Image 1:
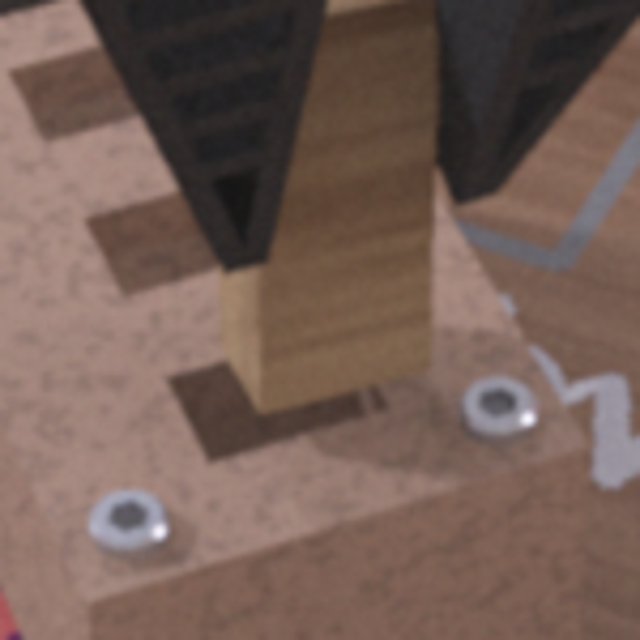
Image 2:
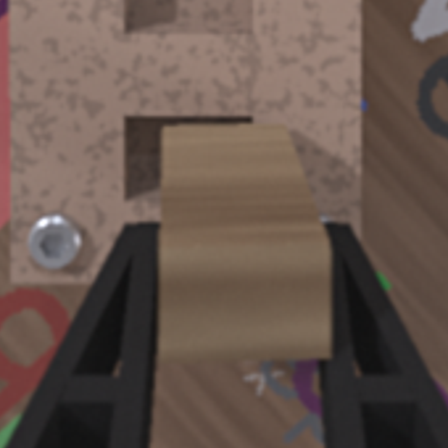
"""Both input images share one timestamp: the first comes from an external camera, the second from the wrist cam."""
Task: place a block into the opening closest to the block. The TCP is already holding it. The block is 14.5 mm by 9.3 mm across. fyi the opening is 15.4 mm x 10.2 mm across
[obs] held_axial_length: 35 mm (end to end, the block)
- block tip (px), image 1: [325, 358]

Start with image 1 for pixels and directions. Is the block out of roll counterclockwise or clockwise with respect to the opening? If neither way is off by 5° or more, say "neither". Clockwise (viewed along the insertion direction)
neither
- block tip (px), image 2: [224, 165]

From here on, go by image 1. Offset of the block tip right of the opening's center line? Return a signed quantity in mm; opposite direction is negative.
+4.0
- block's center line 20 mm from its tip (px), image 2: [234, 232]

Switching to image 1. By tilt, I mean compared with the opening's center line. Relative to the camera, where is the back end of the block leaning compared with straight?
Away from the camera

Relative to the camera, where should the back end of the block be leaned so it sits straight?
Toward the camera
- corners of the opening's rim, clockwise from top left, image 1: [164, 378], [342, 324], [390, 409], [209, 464]
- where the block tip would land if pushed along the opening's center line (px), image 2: [224, 157]
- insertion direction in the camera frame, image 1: [0.03, 0.63, 0.78]

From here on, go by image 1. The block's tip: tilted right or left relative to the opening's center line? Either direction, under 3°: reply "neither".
neither

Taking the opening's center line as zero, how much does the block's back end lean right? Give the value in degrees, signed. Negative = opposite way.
+1
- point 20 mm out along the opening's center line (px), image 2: [180, 244]
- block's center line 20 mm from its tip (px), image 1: [323, 151]

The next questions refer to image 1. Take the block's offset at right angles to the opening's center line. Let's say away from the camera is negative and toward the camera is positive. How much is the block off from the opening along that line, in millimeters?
-1.6 mm

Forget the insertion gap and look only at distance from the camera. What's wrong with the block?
Too far from the camera.
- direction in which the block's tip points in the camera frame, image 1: [0.02, 0.72, 0.69]
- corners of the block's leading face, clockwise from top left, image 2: [162, 126], [285, 123], [286, 205], [162, 208]
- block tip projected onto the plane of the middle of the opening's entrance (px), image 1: [325, 377]
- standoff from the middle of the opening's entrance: 2.2 mm
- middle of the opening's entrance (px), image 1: [277, 393]
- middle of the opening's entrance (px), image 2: [188, 159]
